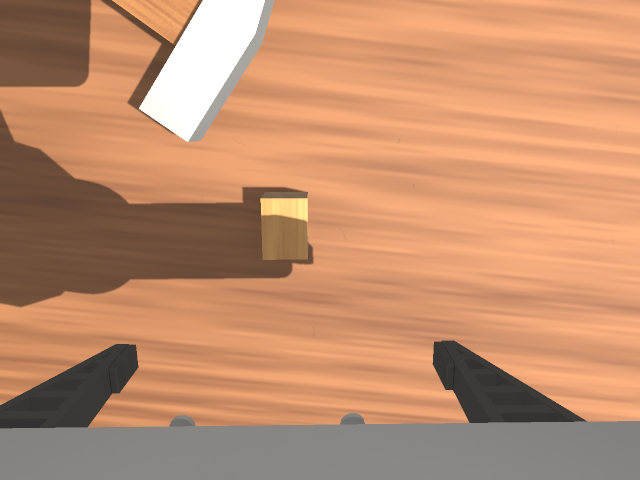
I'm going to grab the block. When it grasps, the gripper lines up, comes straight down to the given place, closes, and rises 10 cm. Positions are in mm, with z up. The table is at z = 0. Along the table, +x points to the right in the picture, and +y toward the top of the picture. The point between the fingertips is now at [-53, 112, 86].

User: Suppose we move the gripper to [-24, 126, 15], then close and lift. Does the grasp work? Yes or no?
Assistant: No

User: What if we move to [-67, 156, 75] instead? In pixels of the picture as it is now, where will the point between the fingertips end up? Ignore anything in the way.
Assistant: [243, 212]

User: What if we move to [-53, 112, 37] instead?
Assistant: [292, 298]

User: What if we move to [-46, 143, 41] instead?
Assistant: [309, 228]

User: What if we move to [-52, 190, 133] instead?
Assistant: [268, 84]
